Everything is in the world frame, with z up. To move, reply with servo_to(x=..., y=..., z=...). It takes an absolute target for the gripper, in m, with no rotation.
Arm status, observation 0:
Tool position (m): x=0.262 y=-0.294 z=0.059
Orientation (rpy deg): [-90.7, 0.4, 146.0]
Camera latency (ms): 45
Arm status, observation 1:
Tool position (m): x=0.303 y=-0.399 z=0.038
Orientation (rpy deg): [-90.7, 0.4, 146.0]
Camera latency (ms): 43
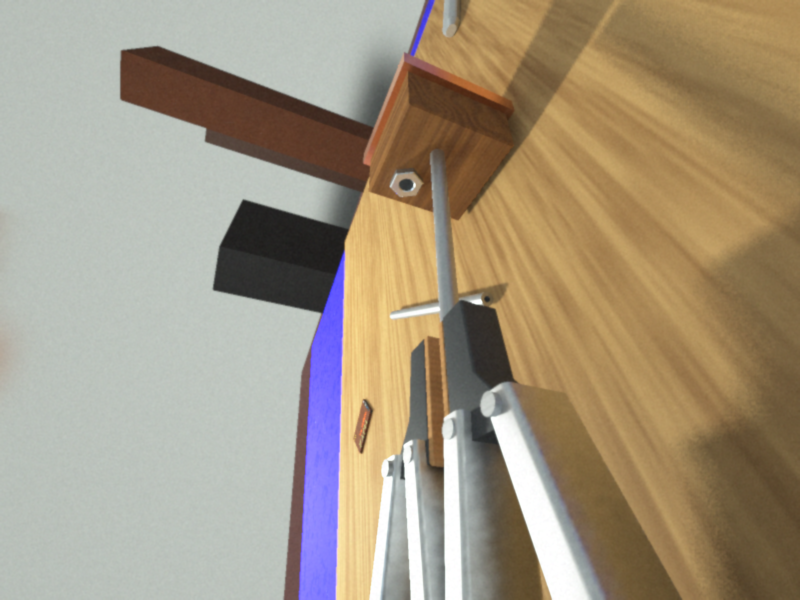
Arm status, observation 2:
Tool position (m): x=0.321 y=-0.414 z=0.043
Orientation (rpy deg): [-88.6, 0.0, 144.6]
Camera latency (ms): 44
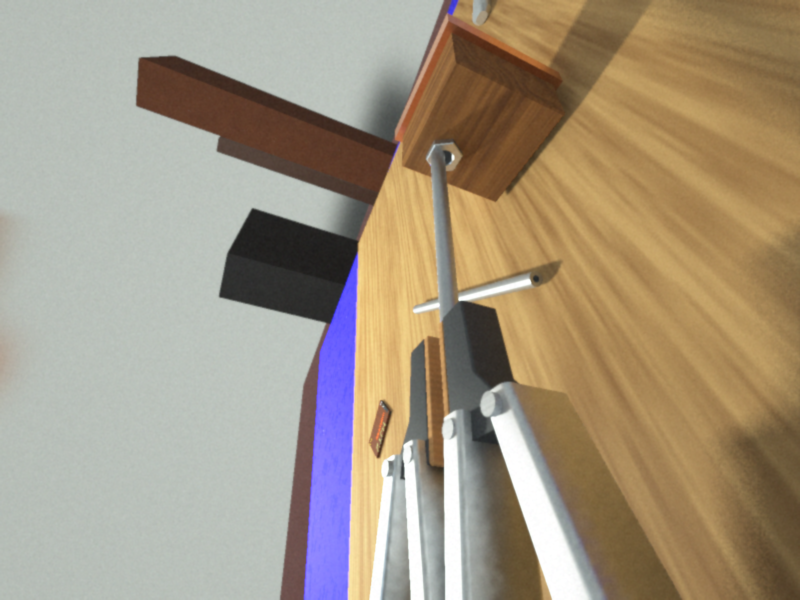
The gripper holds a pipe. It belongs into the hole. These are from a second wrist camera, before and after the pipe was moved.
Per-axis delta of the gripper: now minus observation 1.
x=0.018 y=-0.015 z=0.005
